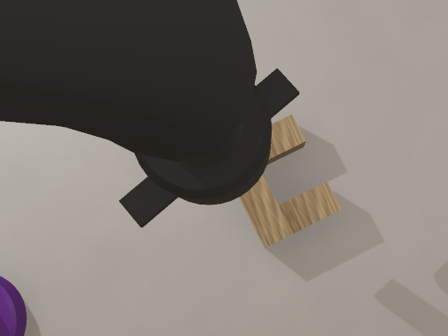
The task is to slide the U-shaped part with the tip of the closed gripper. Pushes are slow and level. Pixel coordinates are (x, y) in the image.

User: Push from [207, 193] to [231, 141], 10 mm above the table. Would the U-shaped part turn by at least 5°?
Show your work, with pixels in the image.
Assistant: In the image, it goes mostly up.
The center of mass is at [273, 184].
The push's line passes left of the center of mass.
Pushing up, left of the center of mass, turns it clockwise.
Answer: Yes
